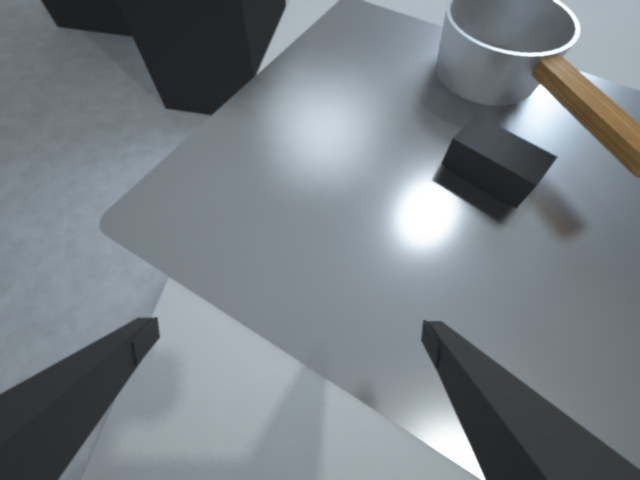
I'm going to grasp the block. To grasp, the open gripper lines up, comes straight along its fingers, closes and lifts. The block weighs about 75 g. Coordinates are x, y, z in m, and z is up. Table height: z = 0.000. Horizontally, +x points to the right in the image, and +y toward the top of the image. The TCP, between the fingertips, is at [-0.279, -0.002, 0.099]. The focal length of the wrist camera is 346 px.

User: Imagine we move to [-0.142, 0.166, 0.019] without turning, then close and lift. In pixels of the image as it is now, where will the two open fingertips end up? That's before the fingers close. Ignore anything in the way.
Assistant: [410, 151] and [531, 153]

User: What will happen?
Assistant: A finger hits the block on the way in.

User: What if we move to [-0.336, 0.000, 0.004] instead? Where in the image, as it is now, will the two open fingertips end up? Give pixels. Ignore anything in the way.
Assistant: [128, 364] and [290, 366]

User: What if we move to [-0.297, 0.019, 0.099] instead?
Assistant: [126, 274] and [370, 277]
